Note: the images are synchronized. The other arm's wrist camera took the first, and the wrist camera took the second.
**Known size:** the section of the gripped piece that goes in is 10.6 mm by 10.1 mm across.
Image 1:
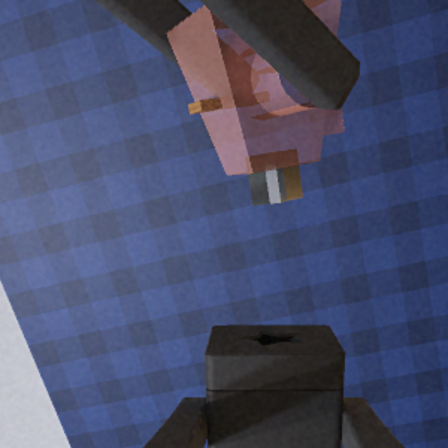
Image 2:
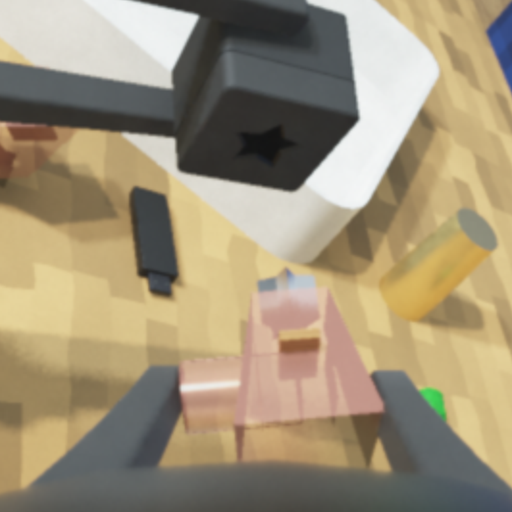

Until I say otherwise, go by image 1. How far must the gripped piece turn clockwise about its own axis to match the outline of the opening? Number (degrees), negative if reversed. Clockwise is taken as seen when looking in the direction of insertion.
24
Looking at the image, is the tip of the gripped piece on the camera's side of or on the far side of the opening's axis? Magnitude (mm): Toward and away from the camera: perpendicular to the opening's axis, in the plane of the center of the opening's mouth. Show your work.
Image 1: tip at (276, 201), opening at (273, 337)
Image 2: tip at (285, 282), opening at (265, 146)
Let g be the gap along the axis, d the offset away from image 1's camera, and s the offset to the right in image 1
s ≈ 0.7 mm
In image 1 it looks 28.3 mm out along the axis: 0.97 g + 0.23 d = 28.3
In image 2 it looks 1.2 mm across the axis (right is positive): 0.87 d - 0.5 s = 1.2
Solving: g = 28.8 mm, d = 1.8 mm
Answer: far side, 1.8 mm
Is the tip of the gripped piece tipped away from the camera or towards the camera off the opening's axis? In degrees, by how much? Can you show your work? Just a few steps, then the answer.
Tip at (276, 201)
20 mm back along its center line: (261, 95)
If it were straight, that would be at (277, 95)
The difference has a component of 0.8 px towards the camera
At about 0.69 px/mm, that's 0.8 / 0.69 = 1.2 mm
Its rear end leans asin(1.2 / 20) = 3° that way, so its tip points away from the camera
Answer: away, 3°
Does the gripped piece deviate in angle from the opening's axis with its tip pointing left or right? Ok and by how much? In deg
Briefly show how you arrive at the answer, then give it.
Tip at (276, 201)
20 mm back along its center line: (261, 95)
If it were straight, that would be at (277, 95)
The difference has a component of 15.5 px left
At about 5.06 px/mm, that's 15.5 / 5.06 = 3.1 mm
Its rear end leans asin(3.1 / 20) = 9° that way, so its tip points right
Answer: right, 9°
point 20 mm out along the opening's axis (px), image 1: (273, 244)
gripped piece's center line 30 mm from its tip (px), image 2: (304, 429)
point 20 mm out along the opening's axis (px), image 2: (274, 238)
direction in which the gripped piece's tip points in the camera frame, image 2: [-0.11, -0.89, 0.44]
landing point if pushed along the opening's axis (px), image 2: (272, 150)
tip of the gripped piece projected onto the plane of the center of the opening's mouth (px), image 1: (276, 335)
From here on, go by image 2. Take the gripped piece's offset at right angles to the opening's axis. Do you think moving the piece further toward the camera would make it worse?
No
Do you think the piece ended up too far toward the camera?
No
